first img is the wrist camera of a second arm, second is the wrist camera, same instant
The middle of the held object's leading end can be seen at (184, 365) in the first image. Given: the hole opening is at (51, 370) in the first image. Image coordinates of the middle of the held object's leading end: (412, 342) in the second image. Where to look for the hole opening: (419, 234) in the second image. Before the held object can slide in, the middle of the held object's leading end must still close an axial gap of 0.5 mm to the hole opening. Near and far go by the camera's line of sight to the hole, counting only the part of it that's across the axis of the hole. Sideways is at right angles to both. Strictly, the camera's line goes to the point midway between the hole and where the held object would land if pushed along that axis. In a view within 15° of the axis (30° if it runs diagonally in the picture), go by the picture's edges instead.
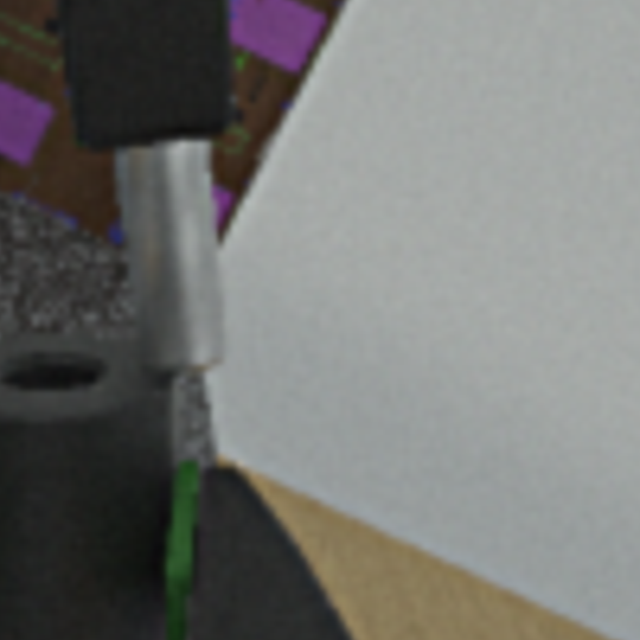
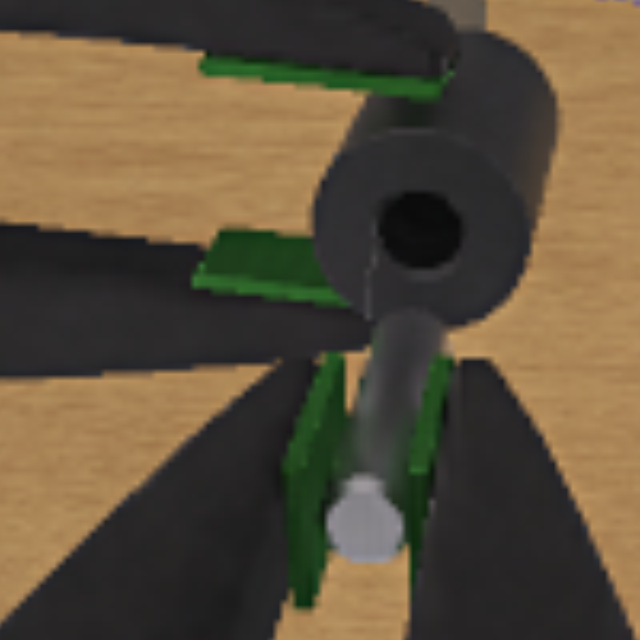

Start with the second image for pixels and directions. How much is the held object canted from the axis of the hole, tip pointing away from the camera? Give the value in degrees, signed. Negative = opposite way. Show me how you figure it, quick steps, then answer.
Tip at (412, 342)
30 mm back along its center line: (376, 478)
If it were straight, that would be at (354, 511)
The difference has a component of 37.6 px towards the camera
At about 10.64 px/mm, that's 37.6 / 10.64 = 3.5 mm
Its tail end leans asin(3.5 / 30) = 7° that way, so its tip points away from the camera
Answer: 7

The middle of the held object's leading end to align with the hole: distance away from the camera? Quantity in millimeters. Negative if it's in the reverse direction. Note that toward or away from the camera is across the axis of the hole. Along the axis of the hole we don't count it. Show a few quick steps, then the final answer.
The second image: tip at (412, 342), hole at (419, 234)
The first image: tip at (184, 365), hole at (51, 370)
Let g be the gap along the axis, d the offset away from the second image's camera, and s the offset to the right in the second image
s ≈ 2.8 mm
In the second image it looks 9.5 mm out along the axis: 0.42 g + 0.91 d - 0.02 s = 9.5
In the first image it looks 0.1 mm out along the axis: 0.94 g - 0.12 d + 0.31 s = 0.1
Solving: g = 0.5 mm, d = 10.3 mm
Answer: -10.3

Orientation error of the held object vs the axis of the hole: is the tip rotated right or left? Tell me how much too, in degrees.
1° left
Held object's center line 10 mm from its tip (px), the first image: (171, 244)
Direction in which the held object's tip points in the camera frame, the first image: [0.10, 0.93, 0.35]
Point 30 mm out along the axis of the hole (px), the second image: (360, 390)
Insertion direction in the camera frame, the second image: [0.08, -0.47, 0.88]
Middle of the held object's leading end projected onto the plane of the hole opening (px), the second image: (413, 339)
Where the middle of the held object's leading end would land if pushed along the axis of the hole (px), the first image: (184, 370)
